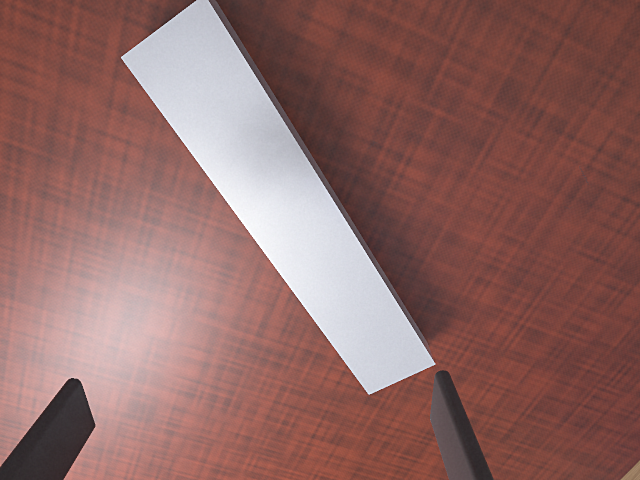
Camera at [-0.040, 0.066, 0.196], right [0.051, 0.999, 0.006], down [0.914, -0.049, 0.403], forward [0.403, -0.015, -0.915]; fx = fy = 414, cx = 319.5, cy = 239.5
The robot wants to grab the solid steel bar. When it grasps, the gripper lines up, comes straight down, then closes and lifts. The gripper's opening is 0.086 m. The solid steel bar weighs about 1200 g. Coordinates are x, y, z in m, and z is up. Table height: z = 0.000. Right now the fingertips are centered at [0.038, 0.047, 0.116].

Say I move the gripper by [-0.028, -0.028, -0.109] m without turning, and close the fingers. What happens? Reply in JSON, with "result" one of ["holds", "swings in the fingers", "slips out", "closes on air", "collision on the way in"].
{"result": "collision on the way in"}

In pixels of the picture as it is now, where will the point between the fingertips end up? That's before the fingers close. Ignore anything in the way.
[224, 180]

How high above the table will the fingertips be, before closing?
0.007 m
